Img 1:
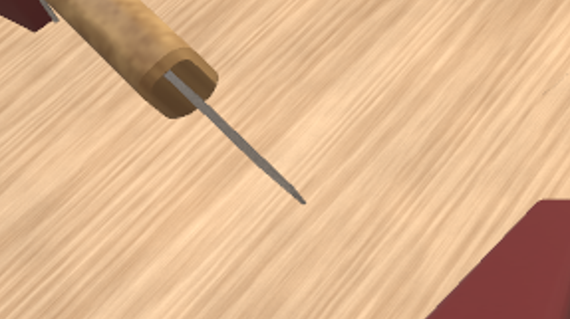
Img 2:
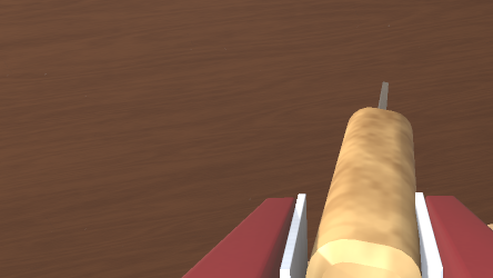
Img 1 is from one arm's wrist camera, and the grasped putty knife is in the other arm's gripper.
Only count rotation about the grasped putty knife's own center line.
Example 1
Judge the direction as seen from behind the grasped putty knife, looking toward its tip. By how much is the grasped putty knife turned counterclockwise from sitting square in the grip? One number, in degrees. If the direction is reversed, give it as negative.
-10

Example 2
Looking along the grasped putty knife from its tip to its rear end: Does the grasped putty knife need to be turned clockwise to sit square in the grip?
Yes

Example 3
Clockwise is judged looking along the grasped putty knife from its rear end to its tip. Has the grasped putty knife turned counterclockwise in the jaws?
No

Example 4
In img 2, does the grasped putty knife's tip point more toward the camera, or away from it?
Away
